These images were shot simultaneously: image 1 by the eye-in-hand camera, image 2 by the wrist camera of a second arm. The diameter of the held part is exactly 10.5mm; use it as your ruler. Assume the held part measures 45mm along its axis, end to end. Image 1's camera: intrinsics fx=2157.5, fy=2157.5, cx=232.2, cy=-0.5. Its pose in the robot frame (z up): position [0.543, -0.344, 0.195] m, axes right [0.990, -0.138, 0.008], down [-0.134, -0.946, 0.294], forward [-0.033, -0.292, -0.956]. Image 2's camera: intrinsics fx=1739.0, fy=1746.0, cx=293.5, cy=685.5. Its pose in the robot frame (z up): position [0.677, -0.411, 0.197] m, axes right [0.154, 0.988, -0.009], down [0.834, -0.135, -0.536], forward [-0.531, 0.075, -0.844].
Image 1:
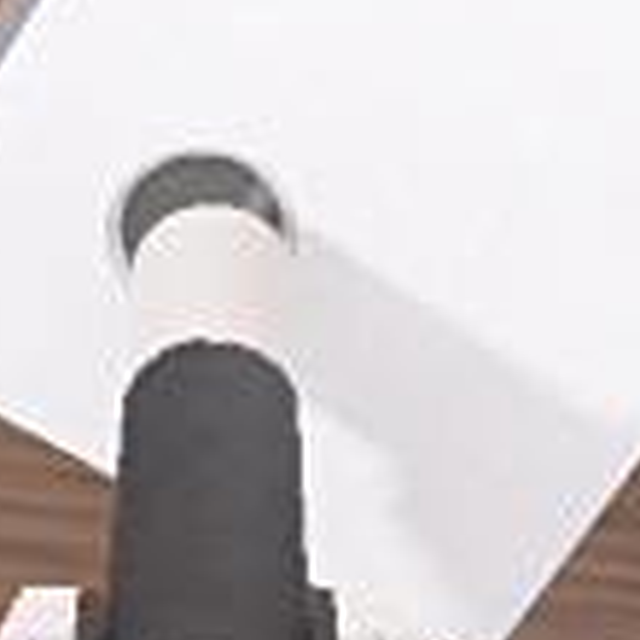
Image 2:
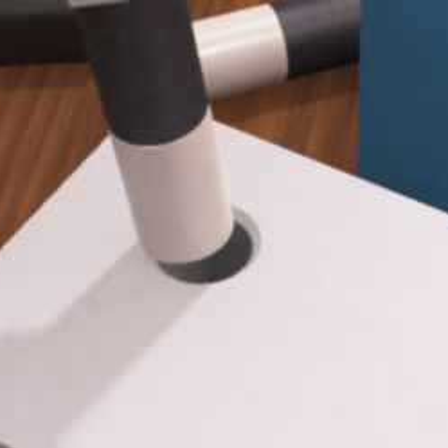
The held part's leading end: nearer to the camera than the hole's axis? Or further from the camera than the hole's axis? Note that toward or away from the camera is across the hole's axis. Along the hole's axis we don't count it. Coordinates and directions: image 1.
further
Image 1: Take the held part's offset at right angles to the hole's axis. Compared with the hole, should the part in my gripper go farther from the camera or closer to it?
It should go closer to the camera.
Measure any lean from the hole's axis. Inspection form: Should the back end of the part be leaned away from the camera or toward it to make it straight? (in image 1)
The back end should be leaned 7° toward the camera.
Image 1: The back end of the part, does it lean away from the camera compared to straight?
Yes
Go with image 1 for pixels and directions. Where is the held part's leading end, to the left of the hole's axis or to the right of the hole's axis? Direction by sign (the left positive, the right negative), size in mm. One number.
-1
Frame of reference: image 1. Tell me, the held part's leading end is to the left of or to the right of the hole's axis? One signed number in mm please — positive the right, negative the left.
1
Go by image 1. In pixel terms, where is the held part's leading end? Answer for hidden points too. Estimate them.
(212, 272)
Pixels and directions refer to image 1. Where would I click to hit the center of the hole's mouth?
(201, 235)
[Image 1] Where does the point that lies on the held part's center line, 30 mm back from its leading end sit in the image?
(208, 570)
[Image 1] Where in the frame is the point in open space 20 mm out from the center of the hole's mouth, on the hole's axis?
(199, 374)
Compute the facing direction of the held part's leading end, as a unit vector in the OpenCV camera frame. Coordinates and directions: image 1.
[0.00, -0.41, 0.91]
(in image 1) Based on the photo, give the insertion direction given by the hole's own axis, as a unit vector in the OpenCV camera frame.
[-0.01, -0.29, 0.96]
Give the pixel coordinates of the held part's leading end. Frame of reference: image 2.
(186, 230)
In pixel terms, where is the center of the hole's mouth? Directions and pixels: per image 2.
(202, 241)
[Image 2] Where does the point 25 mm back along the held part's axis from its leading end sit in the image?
(138, 33)
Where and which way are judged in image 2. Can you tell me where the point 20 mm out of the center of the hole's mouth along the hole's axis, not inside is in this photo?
(192, 90)
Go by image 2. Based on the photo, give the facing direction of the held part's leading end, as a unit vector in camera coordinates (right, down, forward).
[0.13, 0.54, 0.83]
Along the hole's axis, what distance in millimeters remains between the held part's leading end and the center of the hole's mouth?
2 mm
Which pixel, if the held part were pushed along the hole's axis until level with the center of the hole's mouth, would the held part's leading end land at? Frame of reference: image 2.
(187, 246)
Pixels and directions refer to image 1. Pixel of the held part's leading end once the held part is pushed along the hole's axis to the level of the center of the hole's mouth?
(212, 258)
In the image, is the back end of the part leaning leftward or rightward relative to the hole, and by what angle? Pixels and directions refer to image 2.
Leftward, 7°
